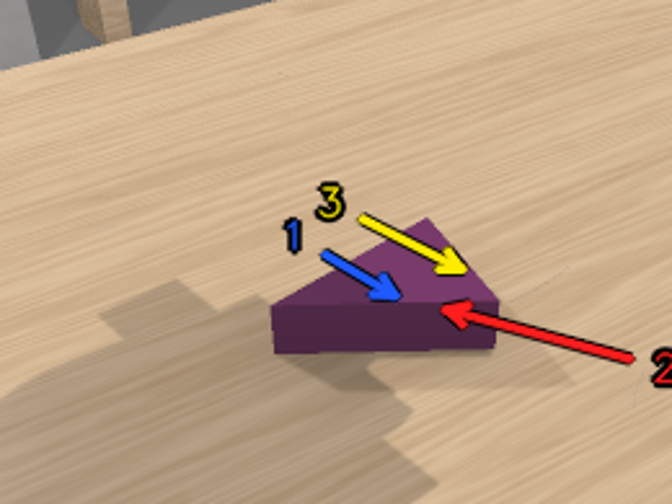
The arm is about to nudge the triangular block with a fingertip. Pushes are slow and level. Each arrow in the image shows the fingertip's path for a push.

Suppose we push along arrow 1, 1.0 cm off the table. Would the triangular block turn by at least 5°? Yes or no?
No

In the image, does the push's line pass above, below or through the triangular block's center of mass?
Through it

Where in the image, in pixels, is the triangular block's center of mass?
(399, 297)

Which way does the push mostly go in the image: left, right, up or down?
right

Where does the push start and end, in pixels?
From (325, 254) to (395, 296)
